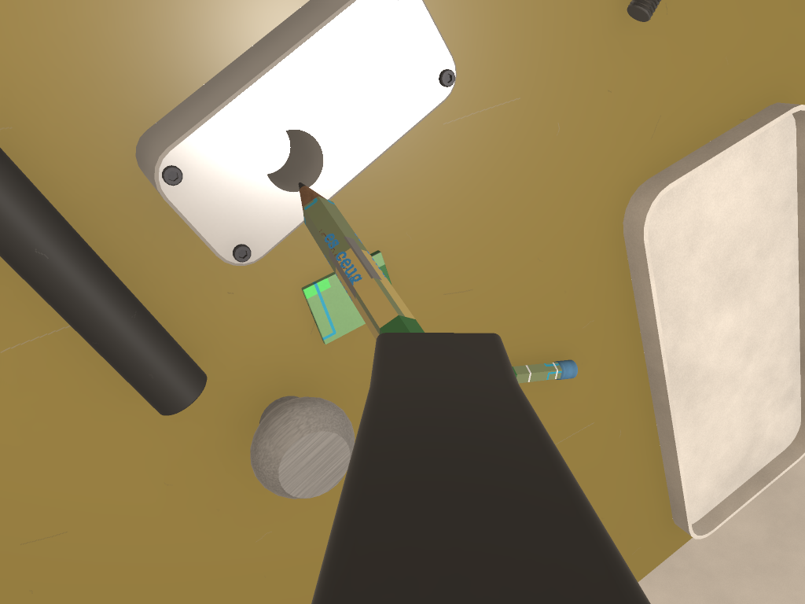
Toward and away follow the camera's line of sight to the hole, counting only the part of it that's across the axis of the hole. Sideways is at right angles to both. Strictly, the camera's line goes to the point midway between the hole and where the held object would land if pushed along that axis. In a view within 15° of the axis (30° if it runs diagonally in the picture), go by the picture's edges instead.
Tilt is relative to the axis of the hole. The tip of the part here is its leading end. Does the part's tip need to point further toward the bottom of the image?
Yes
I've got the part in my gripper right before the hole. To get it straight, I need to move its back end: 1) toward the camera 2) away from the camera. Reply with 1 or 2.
1
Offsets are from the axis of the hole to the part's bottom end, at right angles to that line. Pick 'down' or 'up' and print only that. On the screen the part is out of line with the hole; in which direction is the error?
down
